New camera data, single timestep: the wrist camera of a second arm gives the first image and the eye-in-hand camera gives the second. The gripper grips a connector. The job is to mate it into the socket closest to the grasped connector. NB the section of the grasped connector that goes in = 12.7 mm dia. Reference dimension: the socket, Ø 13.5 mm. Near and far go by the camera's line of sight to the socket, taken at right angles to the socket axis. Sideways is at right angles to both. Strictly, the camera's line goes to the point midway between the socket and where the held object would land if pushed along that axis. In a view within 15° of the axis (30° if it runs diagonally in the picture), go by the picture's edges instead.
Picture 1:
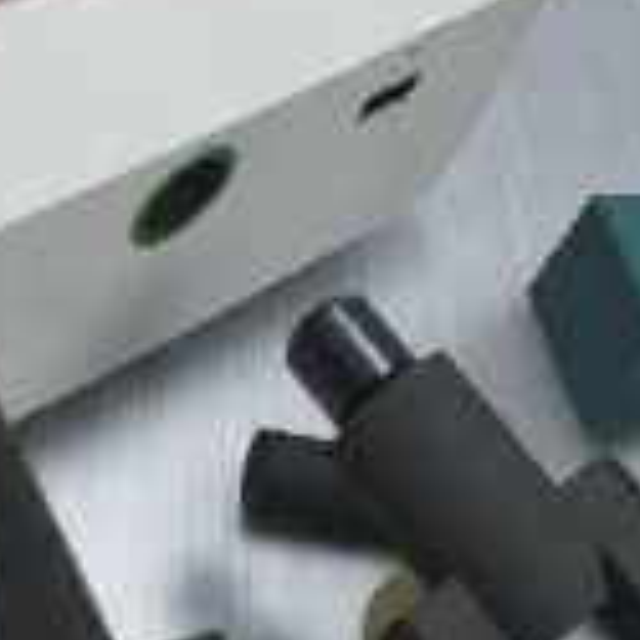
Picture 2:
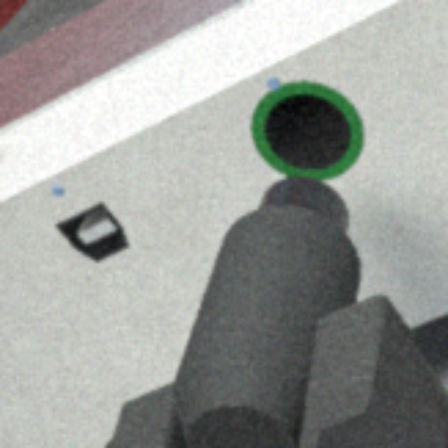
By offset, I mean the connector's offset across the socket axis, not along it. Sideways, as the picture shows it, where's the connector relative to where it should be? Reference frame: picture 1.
Too far right
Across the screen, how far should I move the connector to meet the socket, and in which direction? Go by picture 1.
2.2 mm to the left
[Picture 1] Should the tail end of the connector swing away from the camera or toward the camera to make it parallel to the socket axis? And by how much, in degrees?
2° away
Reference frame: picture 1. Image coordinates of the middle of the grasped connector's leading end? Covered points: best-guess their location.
(315, 321)
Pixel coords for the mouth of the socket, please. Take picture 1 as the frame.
(184, 197)
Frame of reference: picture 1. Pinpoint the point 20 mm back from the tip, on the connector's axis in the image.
(417, 444)
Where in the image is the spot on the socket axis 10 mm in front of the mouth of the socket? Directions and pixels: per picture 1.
(233, 253)
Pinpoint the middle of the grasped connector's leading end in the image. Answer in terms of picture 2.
(306, 208)
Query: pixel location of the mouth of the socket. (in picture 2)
(307, 132)
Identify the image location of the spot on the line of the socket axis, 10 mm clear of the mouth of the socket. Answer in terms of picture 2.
(300, 167)
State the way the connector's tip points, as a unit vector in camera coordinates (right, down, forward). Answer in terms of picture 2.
[0.05, -0.66, 0.75]
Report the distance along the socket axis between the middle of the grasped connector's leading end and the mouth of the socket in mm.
23.2 mm
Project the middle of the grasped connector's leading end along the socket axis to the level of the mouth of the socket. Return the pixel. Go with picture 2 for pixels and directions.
(322, 124)
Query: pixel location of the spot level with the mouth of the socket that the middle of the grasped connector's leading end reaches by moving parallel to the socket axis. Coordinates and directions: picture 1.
(200, 189)
